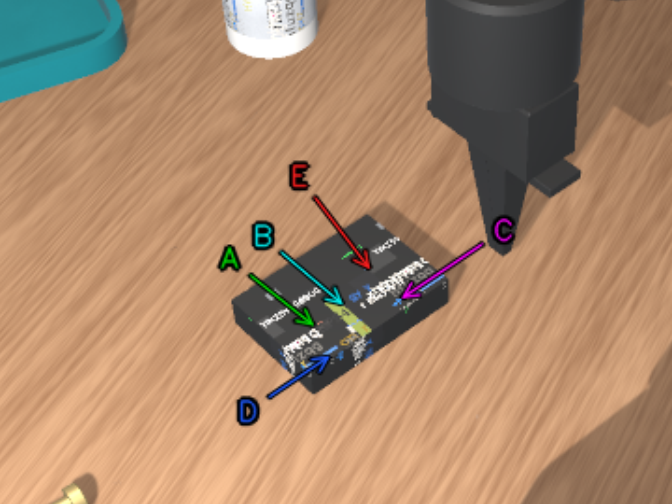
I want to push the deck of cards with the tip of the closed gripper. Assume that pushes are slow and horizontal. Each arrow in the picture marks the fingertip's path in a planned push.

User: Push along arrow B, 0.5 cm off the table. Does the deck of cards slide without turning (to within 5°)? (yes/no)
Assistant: yes
